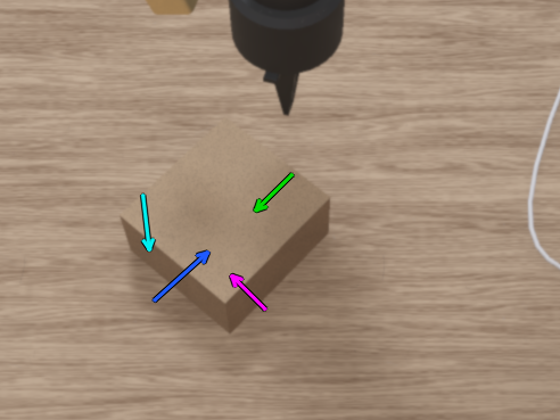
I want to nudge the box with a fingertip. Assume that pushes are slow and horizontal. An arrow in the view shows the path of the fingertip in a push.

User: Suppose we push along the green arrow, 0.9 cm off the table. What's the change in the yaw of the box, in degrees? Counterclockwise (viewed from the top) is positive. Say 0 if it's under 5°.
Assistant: 0
